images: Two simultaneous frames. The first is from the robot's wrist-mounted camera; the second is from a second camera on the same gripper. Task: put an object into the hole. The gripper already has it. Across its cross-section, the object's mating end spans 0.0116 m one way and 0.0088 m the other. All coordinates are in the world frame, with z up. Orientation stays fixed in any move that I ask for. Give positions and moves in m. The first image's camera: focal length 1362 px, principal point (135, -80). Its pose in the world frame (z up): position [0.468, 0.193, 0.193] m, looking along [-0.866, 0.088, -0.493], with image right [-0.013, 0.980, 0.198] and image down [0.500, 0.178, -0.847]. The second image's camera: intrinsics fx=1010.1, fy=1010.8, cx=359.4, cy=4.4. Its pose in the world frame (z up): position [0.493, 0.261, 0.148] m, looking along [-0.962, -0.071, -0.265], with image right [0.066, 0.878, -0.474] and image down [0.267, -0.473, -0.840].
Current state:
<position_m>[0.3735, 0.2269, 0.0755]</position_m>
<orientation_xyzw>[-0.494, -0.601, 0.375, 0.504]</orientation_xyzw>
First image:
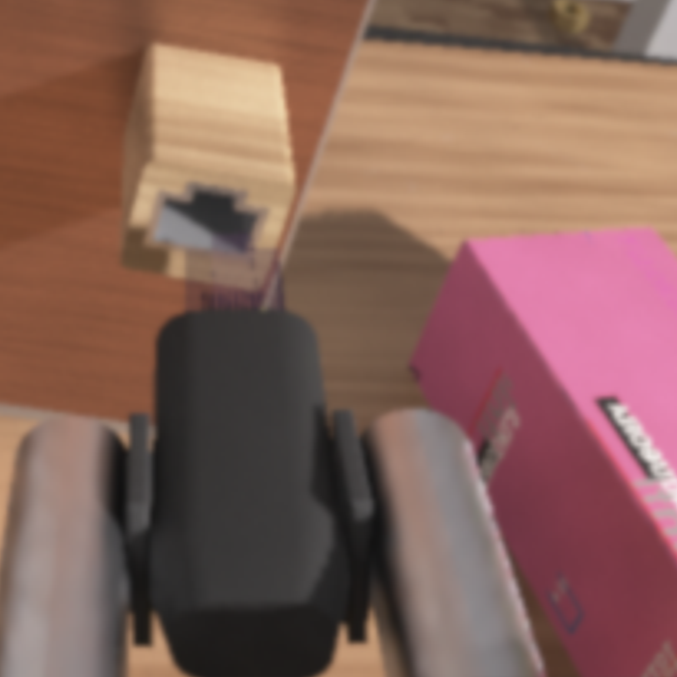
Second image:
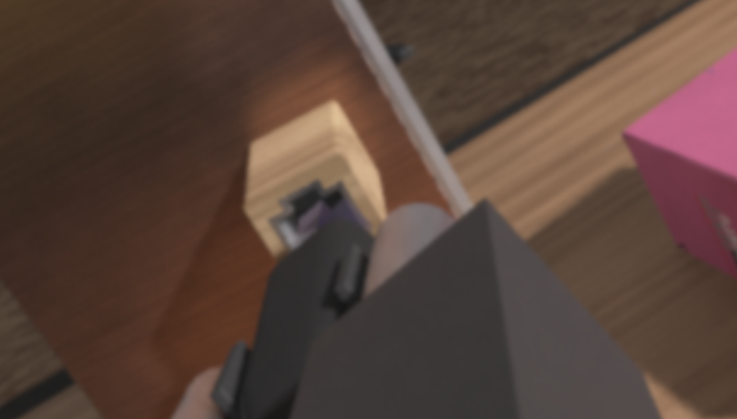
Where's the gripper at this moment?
[0.3735, 0.2269, 0.0755]

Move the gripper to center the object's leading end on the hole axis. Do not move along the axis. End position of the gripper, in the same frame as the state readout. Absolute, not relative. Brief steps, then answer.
Now at [0.3735, 0.2269, 0.0755]
Move by [0.0000, -0.0029, -0.0005]
x: 0.3735 + 0.0000 = 0.3735
y: 0.2269 - 0.0029 = 0.2240
z: 0.0755 - 0.0005 = 0.0750
Answer: [0.3735, 0.2240, 0.0750]
